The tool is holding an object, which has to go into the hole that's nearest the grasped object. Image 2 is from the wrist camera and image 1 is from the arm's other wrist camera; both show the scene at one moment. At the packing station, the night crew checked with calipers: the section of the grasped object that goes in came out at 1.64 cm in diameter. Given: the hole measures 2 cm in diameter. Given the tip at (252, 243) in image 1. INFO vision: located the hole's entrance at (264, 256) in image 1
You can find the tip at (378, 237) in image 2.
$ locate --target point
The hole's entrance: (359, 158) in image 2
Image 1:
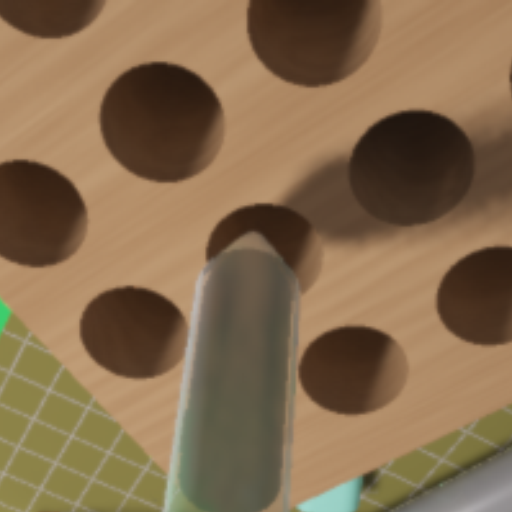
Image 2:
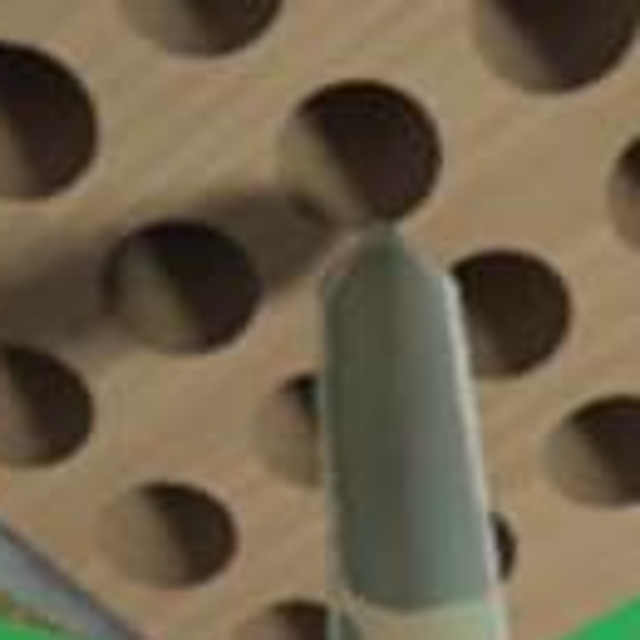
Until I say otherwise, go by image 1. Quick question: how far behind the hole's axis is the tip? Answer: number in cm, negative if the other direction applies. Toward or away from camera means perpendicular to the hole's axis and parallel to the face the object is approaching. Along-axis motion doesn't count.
-0.65
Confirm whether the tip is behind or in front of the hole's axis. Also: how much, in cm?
In front, 0.65 cm
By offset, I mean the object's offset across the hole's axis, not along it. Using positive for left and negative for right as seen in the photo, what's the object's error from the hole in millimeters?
+2.2 mm
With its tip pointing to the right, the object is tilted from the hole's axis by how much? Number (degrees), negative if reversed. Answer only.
0.0
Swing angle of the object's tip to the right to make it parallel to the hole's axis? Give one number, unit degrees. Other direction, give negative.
0.0
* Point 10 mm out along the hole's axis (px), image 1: (261, 290)
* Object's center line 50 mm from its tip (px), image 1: (233, 441)
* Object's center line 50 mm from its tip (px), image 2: (405, 506)
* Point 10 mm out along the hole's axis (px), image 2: (363, 203)
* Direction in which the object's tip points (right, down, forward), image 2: [-0.08, -0.74, 0.67]
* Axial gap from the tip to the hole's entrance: 0.66 cm
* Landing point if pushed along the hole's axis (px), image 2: (375, 207)
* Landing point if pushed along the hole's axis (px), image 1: (254, 221)
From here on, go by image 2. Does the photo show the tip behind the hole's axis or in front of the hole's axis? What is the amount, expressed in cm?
Behind, 0.67 cm
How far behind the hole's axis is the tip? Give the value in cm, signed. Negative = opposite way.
0.67
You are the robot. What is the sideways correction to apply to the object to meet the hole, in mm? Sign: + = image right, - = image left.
-1.5 mm
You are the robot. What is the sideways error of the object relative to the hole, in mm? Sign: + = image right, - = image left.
+1.5 mm
